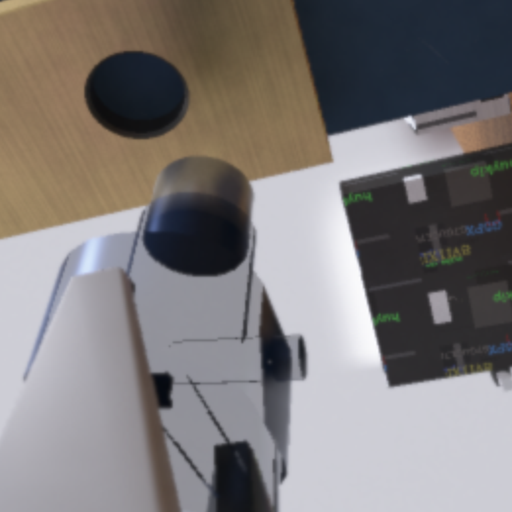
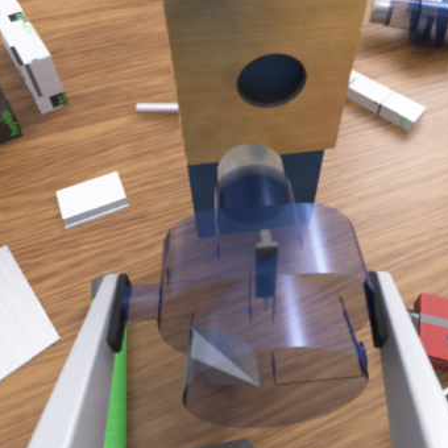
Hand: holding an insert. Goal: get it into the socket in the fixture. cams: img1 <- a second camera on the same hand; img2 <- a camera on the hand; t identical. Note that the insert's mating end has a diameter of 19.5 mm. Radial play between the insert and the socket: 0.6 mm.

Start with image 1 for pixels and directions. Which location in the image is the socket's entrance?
(137, 97)
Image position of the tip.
(204, 189)
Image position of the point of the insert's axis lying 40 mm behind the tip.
(172, 374)
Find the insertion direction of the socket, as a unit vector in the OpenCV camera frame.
[0.01, -0.64, 0.77]
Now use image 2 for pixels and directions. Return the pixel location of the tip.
(250, 166)
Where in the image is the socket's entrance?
(271, 82)
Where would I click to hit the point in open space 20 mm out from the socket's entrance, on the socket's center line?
(284, 127)
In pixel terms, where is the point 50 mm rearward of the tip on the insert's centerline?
(268, 319)
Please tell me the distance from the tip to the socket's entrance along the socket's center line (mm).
23.2 mm
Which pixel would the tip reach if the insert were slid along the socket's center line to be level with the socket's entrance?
(239, 113)
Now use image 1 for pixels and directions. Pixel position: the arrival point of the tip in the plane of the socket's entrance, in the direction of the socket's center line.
(205, 121)
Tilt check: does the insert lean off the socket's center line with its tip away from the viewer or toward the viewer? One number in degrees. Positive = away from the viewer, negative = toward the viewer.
-7
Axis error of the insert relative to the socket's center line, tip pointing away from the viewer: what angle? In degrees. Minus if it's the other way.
-7
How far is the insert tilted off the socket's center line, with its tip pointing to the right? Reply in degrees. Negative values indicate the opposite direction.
6
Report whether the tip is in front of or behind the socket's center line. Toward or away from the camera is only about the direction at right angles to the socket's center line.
behind
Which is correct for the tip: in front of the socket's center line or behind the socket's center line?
behind
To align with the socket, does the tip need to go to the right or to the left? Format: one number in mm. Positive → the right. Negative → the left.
-15.5
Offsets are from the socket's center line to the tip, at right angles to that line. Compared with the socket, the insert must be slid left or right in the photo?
Left
